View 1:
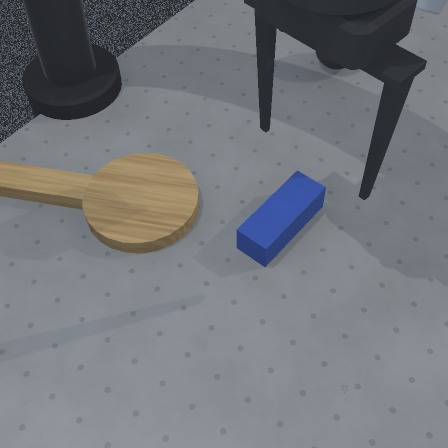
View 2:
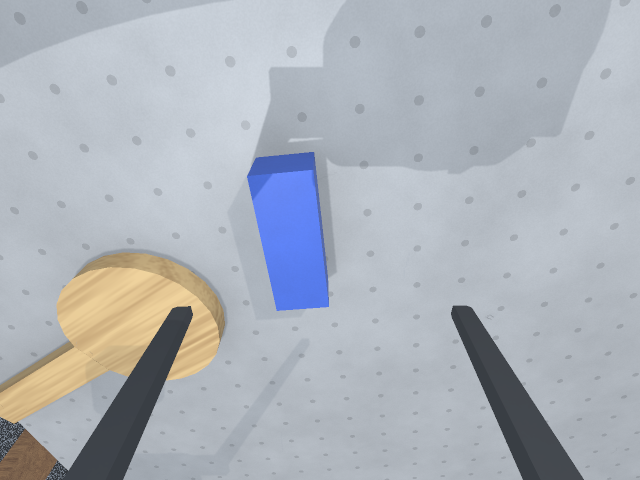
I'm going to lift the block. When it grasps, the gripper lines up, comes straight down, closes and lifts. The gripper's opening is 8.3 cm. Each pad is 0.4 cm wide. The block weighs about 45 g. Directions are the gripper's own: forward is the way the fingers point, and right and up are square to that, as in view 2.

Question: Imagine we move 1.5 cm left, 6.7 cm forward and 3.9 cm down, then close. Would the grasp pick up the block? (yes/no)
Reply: yes
